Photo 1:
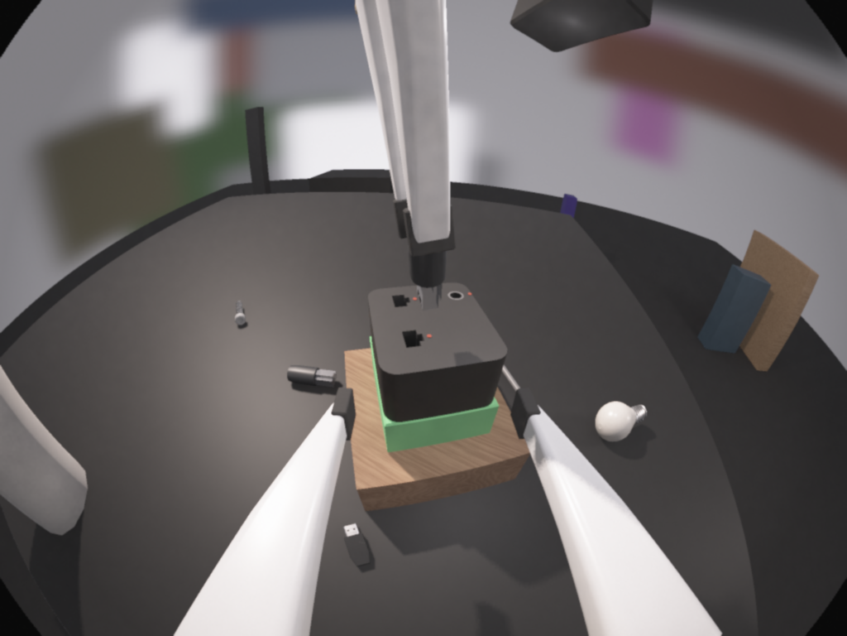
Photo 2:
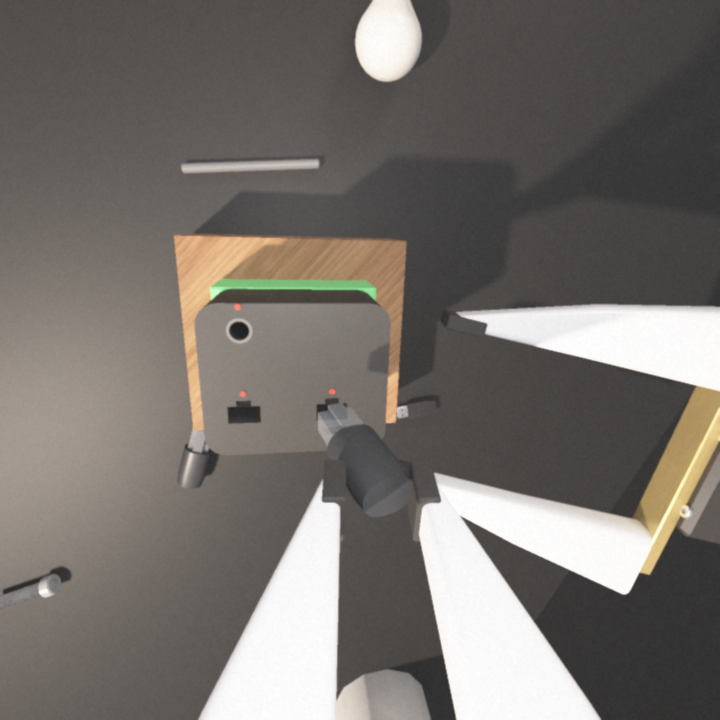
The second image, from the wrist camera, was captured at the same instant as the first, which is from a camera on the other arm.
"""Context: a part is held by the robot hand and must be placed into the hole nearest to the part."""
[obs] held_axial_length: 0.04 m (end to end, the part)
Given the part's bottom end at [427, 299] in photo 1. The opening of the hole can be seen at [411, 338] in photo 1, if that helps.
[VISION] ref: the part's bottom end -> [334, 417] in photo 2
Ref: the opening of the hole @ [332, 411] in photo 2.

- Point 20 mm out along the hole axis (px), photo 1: [411, 301]
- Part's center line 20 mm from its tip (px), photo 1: [427, 264]
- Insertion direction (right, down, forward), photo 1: [-0.04, 0.81, 0.58]
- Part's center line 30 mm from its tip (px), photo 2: [372, 473]
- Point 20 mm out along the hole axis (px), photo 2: [336, 436]
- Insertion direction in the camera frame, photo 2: [-0.14, -0.31, 0.94]
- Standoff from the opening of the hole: 19.8 mm
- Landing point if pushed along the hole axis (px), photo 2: [329, 395]
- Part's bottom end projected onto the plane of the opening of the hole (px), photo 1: [425, 335]

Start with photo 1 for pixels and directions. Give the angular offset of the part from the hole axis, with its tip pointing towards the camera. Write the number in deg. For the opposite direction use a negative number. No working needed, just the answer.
-16.6

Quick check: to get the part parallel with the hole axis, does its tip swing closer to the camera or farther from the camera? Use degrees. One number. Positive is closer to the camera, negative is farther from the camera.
16.6

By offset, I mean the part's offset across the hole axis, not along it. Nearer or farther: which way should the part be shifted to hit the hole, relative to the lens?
Nearer

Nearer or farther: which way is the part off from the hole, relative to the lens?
Farther

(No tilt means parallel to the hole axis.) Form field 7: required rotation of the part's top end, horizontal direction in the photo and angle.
Right, 2.6°

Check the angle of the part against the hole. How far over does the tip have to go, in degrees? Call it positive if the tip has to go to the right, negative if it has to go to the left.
-2.6°
